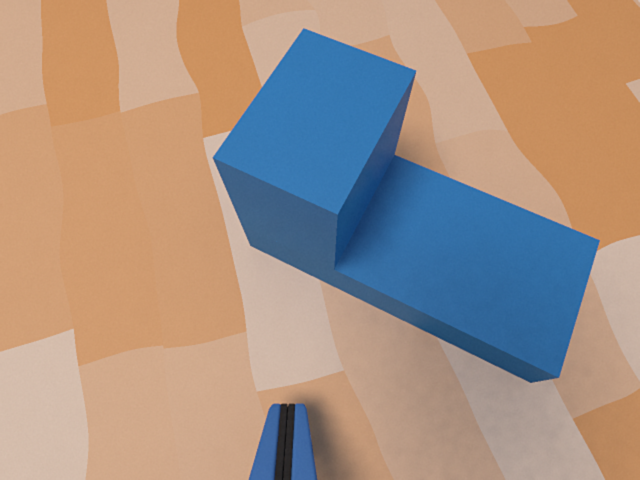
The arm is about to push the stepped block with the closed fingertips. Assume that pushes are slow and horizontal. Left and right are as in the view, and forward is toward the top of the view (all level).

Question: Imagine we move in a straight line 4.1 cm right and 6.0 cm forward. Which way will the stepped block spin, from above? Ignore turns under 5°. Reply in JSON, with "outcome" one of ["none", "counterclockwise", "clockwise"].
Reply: {"outcome": "counterclockwise"}

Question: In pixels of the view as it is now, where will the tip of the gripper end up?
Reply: (419, 210)

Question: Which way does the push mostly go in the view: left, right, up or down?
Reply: up

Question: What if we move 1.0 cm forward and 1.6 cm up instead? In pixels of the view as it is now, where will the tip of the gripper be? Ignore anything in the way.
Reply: (284, 361)

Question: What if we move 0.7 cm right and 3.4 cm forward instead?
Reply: (312, 288)

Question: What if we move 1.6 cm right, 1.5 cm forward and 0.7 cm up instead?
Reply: (346, 347)

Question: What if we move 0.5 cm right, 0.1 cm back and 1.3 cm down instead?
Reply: (308, 413)

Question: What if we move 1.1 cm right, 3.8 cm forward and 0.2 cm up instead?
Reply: (327, 272)

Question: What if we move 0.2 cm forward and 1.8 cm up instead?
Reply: (282, 394)
